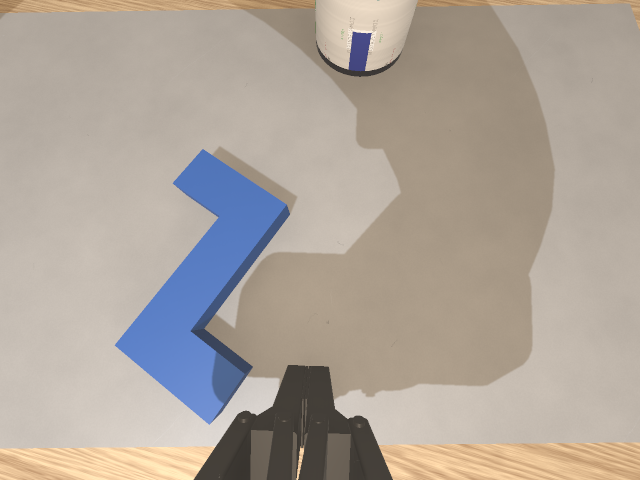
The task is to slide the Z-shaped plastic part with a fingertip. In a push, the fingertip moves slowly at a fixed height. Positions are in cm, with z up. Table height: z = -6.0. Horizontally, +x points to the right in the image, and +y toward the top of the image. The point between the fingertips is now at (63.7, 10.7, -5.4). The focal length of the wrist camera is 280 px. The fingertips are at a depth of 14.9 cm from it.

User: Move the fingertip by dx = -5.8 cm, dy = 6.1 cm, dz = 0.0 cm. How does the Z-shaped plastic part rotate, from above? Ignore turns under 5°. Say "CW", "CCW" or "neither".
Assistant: neither

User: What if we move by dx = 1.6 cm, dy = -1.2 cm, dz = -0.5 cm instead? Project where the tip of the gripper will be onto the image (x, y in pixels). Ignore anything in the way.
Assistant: (337, 408)

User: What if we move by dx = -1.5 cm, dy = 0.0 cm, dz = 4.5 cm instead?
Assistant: (263, 418)
